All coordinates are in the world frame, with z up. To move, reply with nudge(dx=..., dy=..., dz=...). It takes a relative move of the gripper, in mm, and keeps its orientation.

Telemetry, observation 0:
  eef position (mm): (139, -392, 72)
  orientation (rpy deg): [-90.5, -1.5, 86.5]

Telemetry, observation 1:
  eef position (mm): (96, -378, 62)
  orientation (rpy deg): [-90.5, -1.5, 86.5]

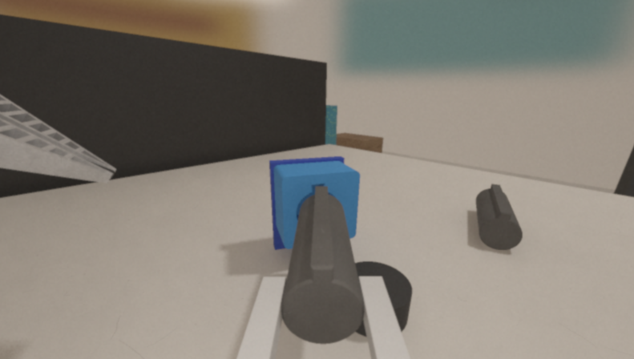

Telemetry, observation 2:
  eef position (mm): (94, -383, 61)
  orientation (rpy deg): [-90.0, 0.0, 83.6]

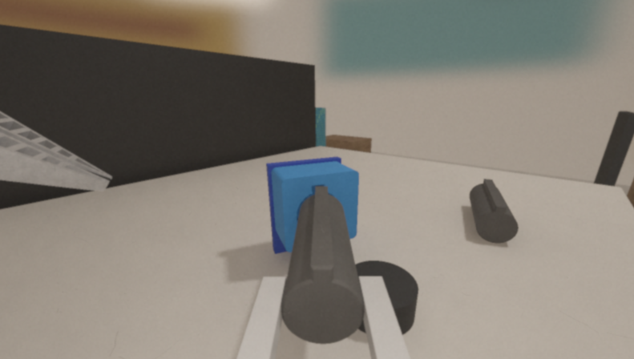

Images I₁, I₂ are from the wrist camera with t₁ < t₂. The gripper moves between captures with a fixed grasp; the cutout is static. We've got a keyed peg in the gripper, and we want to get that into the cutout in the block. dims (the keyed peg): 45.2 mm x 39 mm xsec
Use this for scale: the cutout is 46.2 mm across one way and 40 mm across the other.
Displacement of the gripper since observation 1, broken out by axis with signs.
(-2, -5, -1)
